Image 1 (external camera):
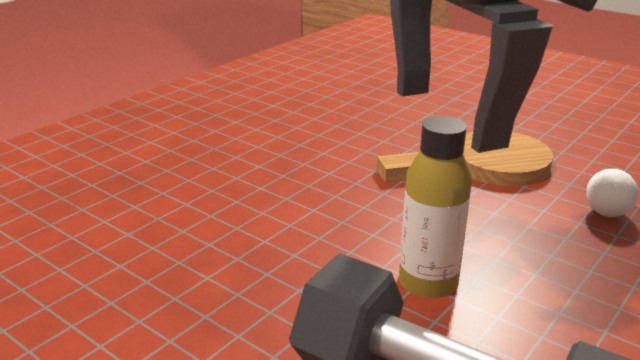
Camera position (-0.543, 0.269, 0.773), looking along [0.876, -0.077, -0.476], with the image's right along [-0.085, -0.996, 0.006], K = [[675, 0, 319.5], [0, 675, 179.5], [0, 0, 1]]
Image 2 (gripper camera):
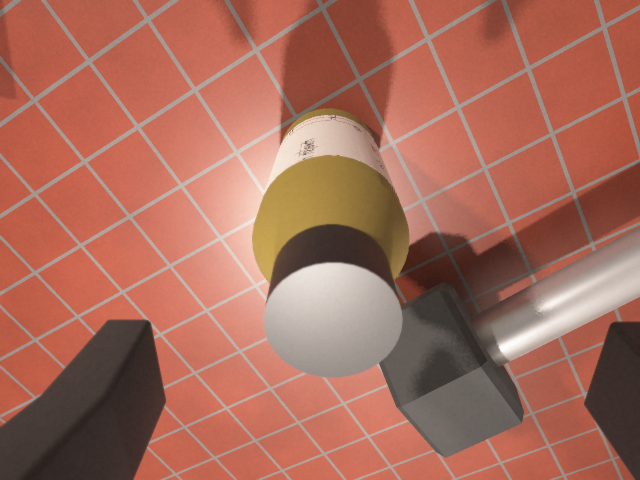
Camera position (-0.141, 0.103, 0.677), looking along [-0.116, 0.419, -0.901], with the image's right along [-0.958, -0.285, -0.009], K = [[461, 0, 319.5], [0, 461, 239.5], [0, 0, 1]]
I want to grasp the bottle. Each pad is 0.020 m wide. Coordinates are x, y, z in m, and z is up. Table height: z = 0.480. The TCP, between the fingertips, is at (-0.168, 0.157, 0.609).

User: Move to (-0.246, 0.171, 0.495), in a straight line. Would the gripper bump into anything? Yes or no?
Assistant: Yes

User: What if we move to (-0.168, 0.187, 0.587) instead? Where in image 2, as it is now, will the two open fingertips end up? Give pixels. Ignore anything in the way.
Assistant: (170, 393) and (487, 395)

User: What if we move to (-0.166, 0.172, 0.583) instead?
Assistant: (177, 336) and (501, 338)
